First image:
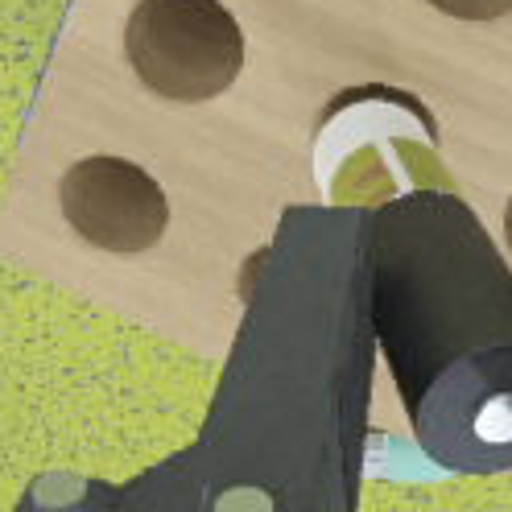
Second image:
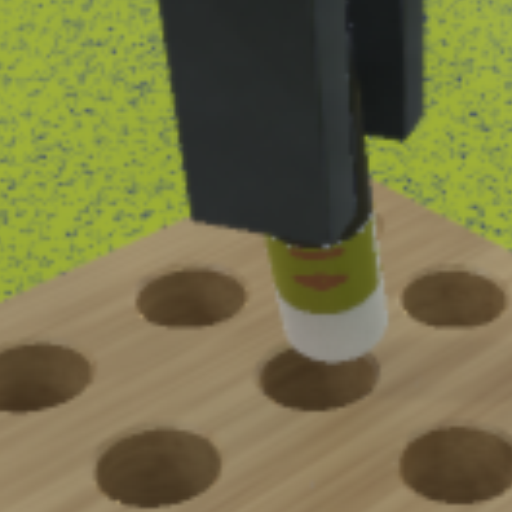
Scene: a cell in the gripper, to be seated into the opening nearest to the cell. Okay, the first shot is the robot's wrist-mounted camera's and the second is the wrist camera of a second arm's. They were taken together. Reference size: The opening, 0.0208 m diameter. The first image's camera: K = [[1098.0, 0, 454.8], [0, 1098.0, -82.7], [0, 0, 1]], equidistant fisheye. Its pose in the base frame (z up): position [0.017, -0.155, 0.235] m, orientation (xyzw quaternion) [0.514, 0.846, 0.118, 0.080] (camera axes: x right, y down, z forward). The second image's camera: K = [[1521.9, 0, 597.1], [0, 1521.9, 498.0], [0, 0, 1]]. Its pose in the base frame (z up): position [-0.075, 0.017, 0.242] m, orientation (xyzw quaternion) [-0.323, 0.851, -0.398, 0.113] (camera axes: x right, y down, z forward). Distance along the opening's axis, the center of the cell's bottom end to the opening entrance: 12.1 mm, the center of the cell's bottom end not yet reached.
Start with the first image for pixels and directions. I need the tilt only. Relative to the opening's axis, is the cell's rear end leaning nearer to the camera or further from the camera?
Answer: nearer
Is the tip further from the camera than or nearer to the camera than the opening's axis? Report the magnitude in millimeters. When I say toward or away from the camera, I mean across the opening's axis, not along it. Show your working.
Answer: The first image: tip at [370, 154], opening at [376, 141]
The second image: tip at [336, 322], opening at [317, 372]
Let g be the gap along the axis, d the offset away from the first image's camera, and s the offset to the right in the first image
s ≈ -0.6 mm
In the first image it looks 2.1 mm out along the axis: 0.48 g + 0.88 d = 2.1
In the second image it looks 8.7 mm out along the axis: 0.8 g + 0.32 d - 0.5 s = 8.7
Solving: g = 12.2 mm, d = -4.3 mm
=> nearer, 4.3 mm
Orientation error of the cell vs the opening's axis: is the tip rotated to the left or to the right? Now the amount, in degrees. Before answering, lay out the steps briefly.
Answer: Tip at [370, 154]
50 mm back along its center line: [460, 335]
If it were straight, that would be at [335, 357]
The difference has a component of 119.6 px to the right
At about 8.66 px/mm, that's 119.6 / 8.66 = 13.8 mm
Its rear end leans asin(13.8 / 50) = 16° that way, so its tip points to the left
=> left, 16 deg
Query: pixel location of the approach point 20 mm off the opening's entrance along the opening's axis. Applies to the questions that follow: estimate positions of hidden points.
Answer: [366, 203]
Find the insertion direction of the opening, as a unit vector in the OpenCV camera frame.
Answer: [0.01, -0.28, 0.96]
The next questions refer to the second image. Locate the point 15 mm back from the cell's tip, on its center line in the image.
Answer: [326, 266]
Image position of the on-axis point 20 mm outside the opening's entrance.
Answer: [310, 280]
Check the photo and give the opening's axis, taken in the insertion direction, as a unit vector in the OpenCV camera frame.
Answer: [-0.06, 0.75, 0.66]
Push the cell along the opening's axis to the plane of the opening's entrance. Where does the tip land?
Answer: [339, 377]
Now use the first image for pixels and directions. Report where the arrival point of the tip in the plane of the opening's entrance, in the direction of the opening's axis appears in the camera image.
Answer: [376, 119]
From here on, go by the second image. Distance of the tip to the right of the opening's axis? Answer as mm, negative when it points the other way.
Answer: 3.9
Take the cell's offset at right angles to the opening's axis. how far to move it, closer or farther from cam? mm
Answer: farther, 1.7 mm
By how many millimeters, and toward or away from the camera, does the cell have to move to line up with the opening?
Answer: 1.7 mm away from the camera.
